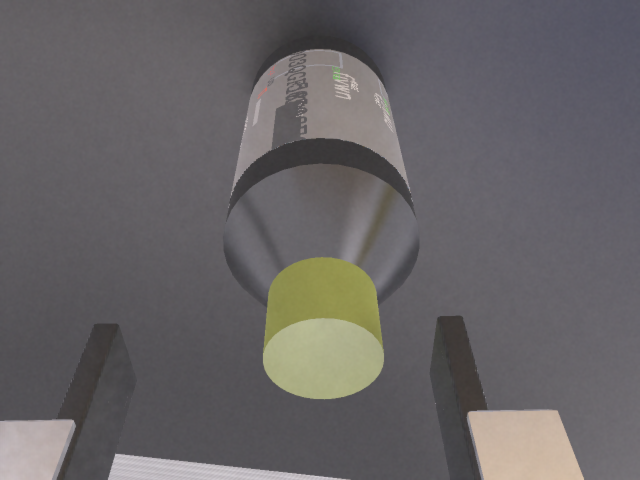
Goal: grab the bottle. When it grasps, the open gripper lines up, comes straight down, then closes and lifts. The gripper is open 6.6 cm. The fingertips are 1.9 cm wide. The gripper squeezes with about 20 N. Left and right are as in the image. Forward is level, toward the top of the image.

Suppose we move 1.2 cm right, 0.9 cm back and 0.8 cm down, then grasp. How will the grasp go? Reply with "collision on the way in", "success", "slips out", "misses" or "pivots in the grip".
success

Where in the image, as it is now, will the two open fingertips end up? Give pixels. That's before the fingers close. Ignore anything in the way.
[195, 350] and [474, 344]

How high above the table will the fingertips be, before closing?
13.4 cm

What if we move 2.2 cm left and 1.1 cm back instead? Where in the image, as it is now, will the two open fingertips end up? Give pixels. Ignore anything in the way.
[43, 388] and [332, 382]

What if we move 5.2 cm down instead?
[173, 215] and [404, 210]

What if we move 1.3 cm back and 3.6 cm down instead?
[169, 286] and [407, 281]

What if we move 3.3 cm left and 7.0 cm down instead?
[75, 182] and [288, 177]

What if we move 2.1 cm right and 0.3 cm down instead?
[227, 343] and [526, 337]

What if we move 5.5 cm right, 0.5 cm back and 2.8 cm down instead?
[372, 283] and [625, 277]
